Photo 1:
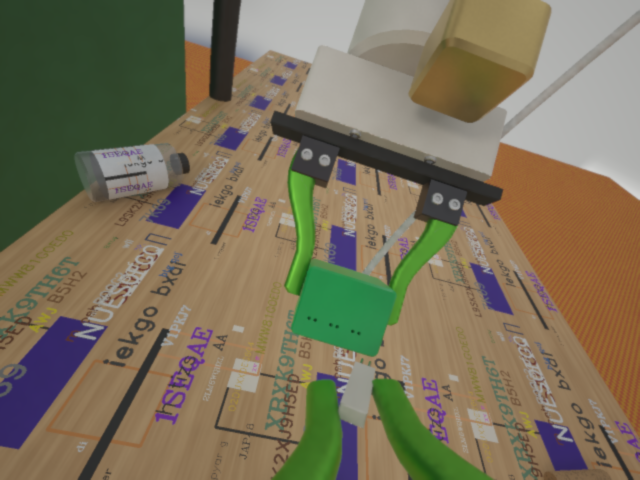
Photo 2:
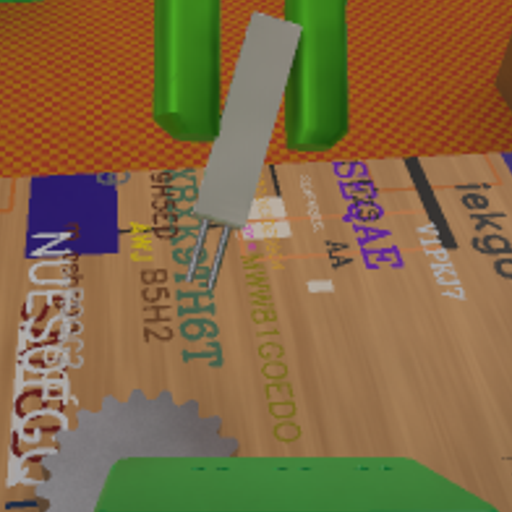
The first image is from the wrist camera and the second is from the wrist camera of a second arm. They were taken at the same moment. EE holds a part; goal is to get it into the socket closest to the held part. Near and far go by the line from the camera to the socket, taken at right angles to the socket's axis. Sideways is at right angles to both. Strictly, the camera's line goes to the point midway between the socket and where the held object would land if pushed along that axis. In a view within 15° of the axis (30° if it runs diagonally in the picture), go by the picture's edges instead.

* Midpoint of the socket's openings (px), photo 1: (355, 332)
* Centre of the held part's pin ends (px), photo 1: (366, 361)
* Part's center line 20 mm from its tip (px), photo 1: (358, 389)
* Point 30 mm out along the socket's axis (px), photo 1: (370, 369)
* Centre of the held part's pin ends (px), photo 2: (199, 285)
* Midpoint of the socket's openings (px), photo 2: (210, 468)
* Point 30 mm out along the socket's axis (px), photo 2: (211, 192)
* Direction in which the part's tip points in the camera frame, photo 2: [-0.28, 0.95, -0.16]
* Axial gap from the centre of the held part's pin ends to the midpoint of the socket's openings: 19.7 mm
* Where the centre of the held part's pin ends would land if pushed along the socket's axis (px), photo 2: (198, 465)
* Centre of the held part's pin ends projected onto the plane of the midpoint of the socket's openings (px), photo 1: (357, 338)

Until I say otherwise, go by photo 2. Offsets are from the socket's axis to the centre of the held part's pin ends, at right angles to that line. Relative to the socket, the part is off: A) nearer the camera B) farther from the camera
B

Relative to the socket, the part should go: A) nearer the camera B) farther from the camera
A

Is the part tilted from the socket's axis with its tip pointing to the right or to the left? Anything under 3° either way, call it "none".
Left

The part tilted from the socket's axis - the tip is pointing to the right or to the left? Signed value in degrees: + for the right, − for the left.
-16.0

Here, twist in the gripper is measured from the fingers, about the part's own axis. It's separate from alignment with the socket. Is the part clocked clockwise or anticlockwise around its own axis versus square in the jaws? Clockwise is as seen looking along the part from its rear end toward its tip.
Clockwise

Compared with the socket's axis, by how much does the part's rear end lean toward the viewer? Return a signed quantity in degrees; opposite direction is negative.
-1.4

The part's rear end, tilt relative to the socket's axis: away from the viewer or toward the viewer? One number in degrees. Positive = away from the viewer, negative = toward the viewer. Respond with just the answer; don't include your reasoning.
1.4

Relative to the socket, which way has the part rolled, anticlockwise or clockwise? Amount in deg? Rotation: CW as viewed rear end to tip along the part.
2.9° anticlockwise
